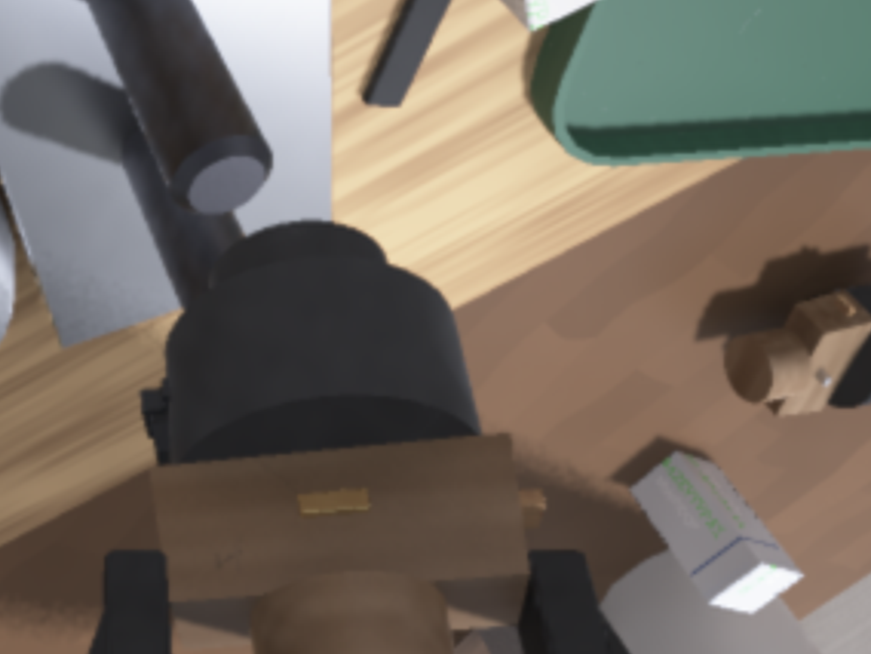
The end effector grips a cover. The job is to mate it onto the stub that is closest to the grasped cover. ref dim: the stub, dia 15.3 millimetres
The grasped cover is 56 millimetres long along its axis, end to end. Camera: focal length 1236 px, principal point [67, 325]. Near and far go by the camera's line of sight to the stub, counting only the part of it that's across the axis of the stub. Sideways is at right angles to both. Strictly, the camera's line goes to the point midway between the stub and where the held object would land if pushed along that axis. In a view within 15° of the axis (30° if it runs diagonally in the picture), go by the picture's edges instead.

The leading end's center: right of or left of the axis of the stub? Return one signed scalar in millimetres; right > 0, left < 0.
3.0
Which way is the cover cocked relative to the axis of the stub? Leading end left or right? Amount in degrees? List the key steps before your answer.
Leading end at [297, 278]
30 mm back along its center line: [328, 492]
If it were straight, that would be at [400, 484]
The difference has a component of 67.6 px left
At about 9.34 px/mm, that's 67.6 / 9.34 = 7.2 mm
Its back end leans asin(7.2 / 30) = 14° that way, so its leading end points right
So: 14° right
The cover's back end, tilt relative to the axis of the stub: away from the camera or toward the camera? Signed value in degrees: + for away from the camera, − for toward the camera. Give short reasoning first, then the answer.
If it were straight, the cover would be seen about 57° from end-on
It's seen about 51° from end-on
Its back end leans 57 - 51 = 6° toward the camera, so its leading end points away from the camera
So: -6
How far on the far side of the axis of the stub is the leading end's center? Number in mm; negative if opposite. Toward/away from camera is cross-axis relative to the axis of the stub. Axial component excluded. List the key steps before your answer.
Leading end at [297, 278], stub at [227, 185]
Gap along the axis ≈ 24.8 mm
Pushed straight on, it lands at [229, 139]
Its miss has a component of 40.1 px toward the camera
Scale that way ≈ 4.63 px/mm
Offset = 40.1 / 4.63 = 8.7 mm
So: -8.7
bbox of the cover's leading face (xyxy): [208, 218, 388, 331]
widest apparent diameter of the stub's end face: 81 px
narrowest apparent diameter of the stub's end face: 50 px
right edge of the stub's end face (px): [263, 167]
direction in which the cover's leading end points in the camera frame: [0.00, -0.80, 0.60]
